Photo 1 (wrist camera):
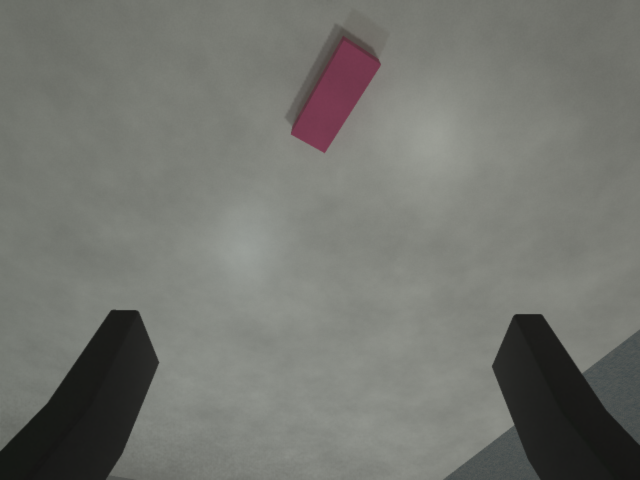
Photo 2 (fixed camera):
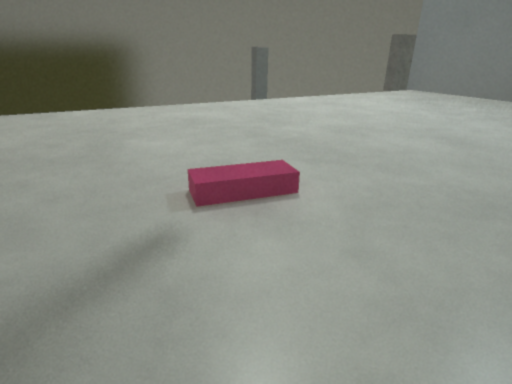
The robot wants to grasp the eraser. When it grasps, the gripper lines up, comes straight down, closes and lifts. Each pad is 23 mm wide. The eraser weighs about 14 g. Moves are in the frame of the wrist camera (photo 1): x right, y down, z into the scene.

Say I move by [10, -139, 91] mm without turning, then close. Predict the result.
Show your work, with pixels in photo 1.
Open fingertips: [245, 21] and [438, 21]
Their height above the table: 10 mm
Way in: clear.
The fingers overlap it by 3 mm from their tips.
They meet a corner or a slope.
That's too steep for friction to hold.
Answer: It slips out as the fingers close.

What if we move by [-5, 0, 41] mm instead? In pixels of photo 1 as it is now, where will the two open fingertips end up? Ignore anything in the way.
[183, 312] and [440, 314]

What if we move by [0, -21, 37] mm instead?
[192, 257] and [456, 259]

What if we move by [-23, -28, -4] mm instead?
[59, 239] and [423, 242]

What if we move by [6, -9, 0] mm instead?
[172, 306] and [524, 310]
